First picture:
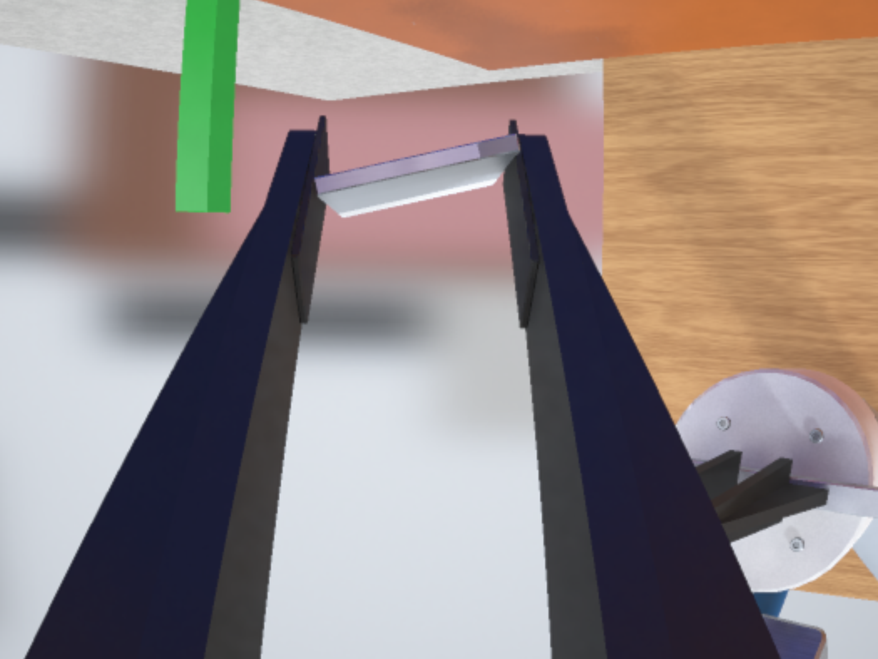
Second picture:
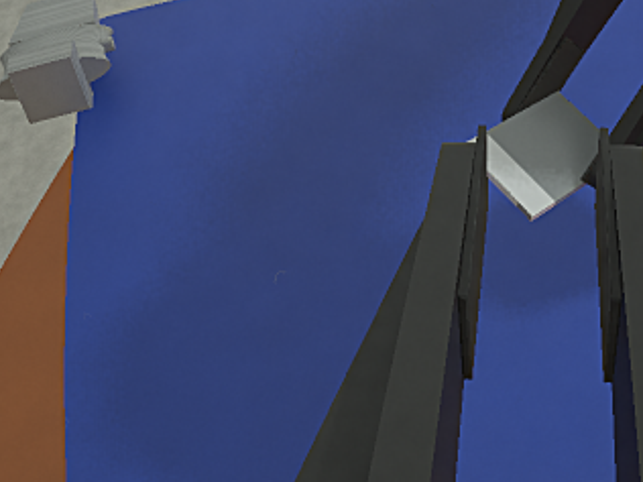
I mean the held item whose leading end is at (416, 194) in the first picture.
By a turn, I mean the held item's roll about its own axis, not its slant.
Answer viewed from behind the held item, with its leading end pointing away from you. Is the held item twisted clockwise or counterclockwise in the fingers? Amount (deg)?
counterclockwise, 13.7°
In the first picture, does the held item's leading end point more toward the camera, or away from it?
away
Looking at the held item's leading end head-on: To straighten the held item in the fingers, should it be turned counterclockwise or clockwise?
counterclockwise
